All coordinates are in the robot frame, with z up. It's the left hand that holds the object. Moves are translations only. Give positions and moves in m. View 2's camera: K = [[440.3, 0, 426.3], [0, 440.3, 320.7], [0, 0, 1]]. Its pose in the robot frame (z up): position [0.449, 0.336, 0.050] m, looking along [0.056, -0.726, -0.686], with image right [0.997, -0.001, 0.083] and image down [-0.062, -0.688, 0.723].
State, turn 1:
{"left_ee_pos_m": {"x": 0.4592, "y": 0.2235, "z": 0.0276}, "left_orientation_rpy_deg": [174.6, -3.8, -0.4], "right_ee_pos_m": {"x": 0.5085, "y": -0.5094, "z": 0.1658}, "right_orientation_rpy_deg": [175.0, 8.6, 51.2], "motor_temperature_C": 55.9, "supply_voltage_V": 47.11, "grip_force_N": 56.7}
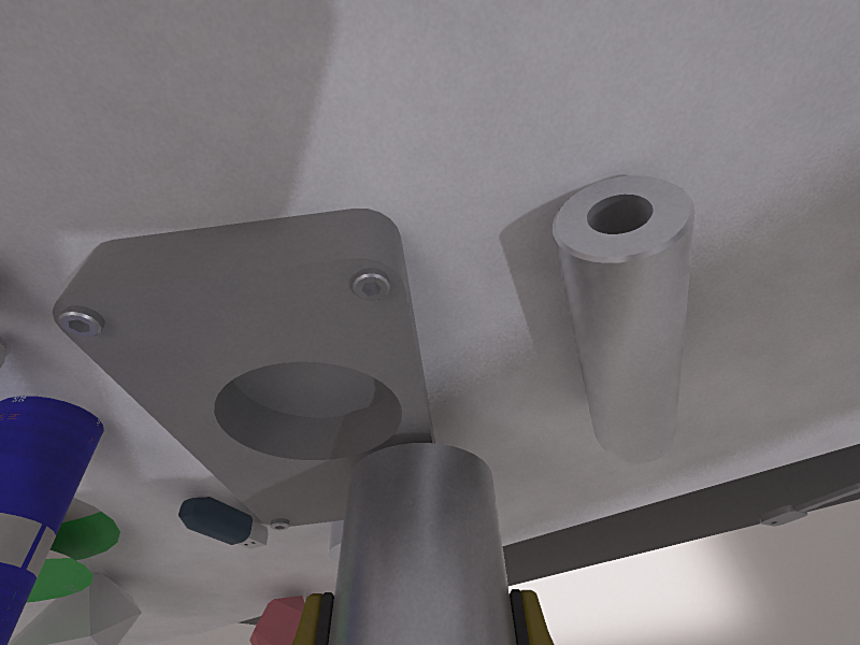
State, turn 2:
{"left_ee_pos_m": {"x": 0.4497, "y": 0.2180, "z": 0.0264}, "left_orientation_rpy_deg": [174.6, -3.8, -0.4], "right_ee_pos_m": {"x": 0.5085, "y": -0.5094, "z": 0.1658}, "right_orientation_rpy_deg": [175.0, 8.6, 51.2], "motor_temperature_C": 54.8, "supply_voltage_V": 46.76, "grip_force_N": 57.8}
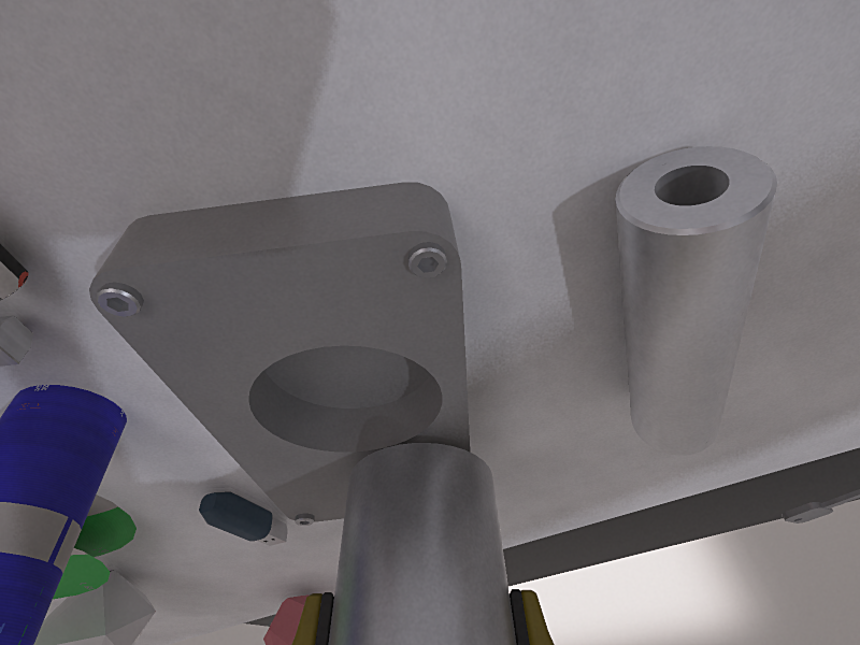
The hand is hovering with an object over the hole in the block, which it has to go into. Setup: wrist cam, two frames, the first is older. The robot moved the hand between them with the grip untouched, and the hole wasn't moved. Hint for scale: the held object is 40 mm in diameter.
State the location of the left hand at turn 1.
{"x": 0.4592, "y": 0.2235, "z": 0.0276}
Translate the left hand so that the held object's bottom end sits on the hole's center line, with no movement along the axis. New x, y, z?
{"x": 0.4338, "y": 0.2515, "z": 0.0264}
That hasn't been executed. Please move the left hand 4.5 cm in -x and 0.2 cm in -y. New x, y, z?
{"x": 0.4047, "y": 0.2160, "z": 0.0264}
